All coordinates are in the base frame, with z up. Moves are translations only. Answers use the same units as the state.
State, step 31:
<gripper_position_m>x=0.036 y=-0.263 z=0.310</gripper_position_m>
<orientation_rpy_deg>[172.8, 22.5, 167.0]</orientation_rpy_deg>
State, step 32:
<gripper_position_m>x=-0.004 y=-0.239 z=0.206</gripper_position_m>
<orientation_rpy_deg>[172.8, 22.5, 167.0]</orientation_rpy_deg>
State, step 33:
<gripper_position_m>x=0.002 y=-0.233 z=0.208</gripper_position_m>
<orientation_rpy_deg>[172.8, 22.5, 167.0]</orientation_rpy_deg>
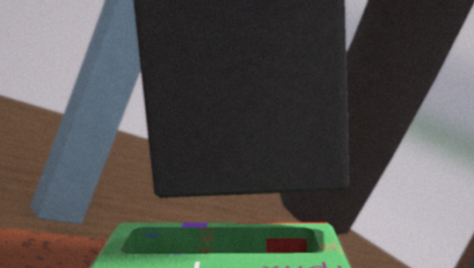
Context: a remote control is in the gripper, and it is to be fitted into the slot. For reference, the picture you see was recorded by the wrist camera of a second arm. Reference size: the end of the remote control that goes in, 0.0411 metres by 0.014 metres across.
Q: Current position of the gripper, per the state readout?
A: x=0.002 y=-0.233 z=0.208
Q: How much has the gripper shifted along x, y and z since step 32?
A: x=0.006 y=0.006 z=0.002
